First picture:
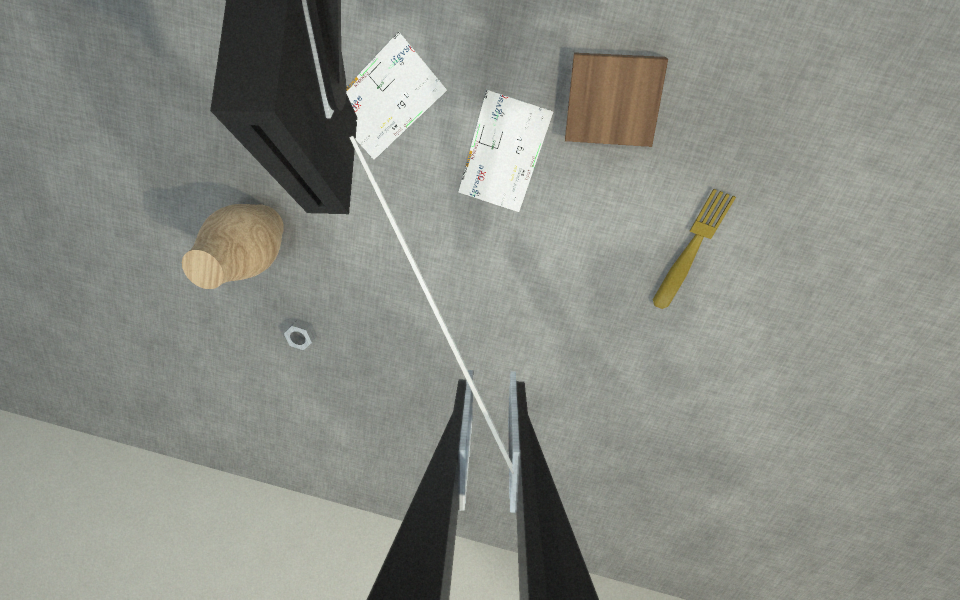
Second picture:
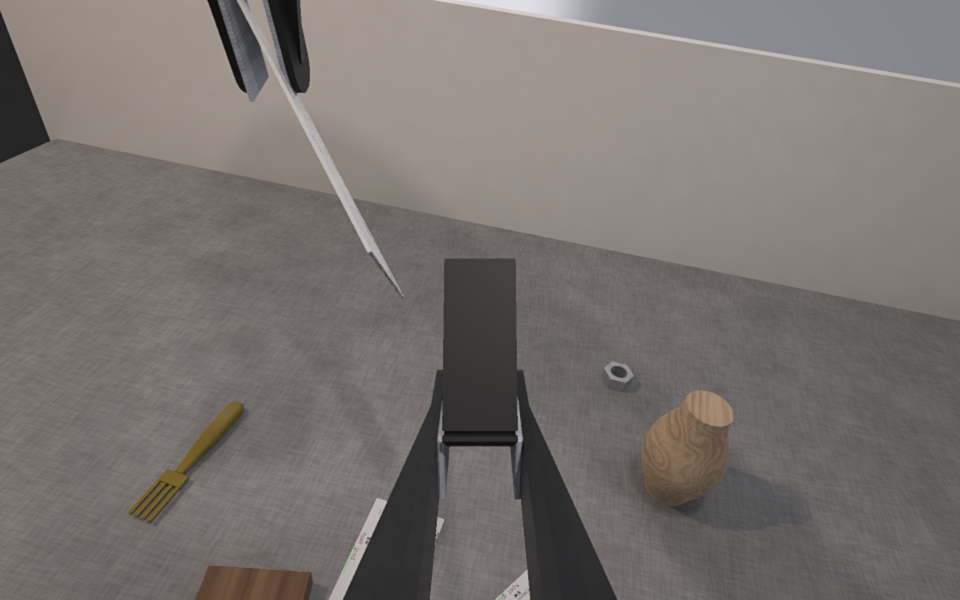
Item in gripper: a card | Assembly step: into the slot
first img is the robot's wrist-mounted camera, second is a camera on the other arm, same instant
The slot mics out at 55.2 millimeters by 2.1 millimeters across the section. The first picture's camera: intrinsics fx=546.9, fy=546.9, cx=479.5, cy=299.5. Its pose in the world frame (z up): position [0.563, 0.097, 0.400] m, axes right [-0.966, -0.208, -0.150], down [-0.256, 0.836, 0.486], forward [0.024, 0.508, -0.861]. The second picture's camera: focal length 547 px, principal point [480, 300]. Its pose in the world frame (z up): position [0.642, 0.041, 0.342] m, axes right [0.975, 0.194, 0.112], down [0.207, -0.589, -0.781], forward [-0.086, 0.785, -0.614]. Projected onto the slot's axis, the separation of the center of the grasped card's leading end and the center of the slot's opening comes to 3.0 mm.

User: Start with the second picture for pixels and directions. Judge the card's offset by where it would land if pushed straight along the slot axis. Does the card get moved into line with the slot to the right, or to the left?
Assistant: right
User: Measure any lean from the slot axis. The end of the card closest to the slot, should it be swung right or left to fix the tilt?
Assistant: It should be swung left.
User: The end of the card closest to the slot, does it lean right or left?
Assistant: It leans right.
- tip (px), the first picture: [374, 182]
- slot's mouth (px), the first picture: [294, 173]
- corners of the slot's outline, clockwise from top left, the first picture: [250, 126], [258, 126], [325, 206], [319, 206]
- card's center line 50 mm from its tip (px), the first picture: [449, 337]
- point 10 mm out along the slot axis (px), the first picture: [290, 205]
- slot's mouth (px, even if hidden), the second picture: [480, 292]
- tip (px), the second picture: [389, 279]
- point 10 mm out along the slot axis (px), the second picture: [480, 256]
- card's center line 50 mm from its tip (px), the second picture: [310, 128]
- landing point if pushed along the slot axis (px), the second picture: [389, 290]
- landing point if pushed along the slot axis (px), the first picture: [375, 172]
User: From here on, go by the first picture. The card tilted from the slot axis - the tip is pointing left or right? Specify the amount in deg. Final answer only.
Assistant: left, 27°
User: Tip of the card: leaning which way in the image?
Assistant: Left
